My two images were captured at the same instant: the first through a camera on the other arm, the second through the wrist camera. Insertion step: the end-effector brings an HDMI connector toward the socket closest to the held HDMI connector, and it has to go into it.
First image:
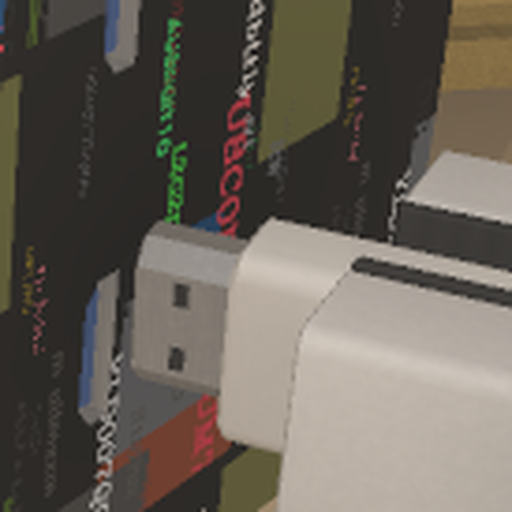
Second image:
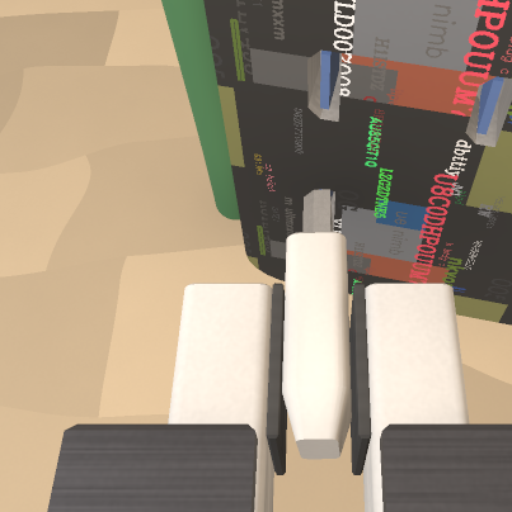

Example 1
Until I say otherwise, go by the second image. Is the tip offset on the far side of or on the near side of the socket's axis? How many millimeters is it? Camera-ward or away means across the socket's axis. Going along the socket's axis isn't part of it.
Near side, 5.9 mm
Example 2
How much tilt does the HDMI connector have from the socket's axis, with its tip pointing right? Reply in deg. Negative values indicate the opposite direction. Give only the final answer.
-12
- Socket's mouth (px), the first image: (97, 352)
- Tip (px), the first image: (141, 304)
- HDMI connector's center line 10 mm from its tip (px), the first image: (253, 331)
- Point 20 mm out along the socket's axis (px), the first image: (296, 428)
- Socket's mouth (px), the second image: (321, 211)
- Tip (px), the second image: (318, 211)
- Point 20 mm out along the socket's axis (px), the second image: (297, 310)
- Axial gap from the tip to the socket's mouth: 3.9 mm
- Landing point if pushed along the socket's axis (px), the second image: (323, 193)
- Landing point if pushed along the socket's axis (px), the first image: (103, 290)
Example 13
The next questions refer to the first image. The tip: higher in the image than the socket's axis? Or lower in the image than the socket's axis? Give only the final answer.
Higher
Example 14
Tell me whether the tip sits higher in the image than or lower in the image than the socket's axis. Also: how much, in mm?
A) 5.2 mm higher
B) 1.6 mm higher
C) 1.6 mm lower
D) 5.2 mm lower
A
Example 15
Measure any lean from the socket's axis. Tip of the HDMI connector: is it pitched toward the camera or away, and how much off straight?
Toward, 10°
